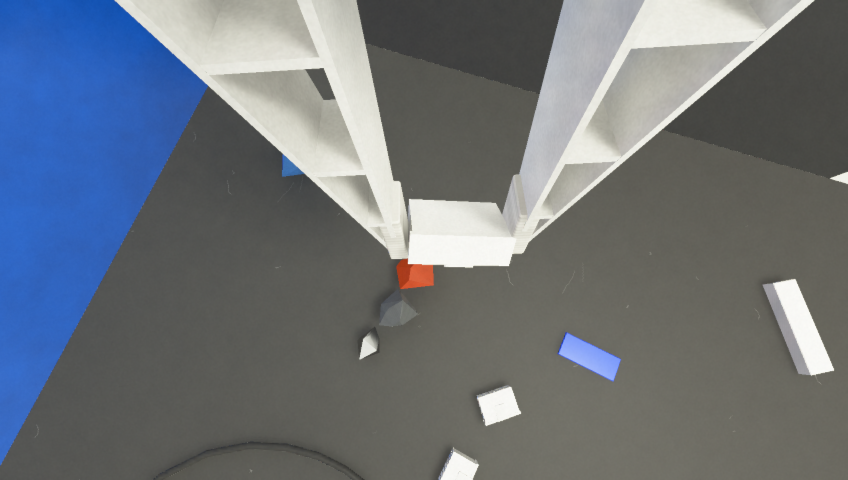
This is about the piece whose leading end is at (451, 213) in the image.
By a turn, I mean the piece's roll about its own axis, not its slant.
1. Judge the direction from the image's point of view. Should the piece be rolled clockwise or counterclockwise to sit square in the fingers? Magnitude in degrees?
8.6° counterclockwise

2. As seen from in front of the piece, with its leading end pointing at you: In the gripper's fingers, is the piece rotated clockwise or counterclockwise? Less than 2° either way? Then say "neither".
Counterclockwise

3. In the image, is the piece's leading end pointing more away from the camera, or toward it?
Away

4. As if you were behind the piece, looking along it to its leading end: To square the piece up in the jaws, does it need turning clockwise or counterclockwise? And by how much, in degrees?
8.6° counterclockwise

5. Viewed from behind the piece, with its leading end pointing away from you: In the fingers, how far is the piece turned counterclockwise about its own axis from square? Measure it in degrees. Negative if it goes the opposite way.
-8.6
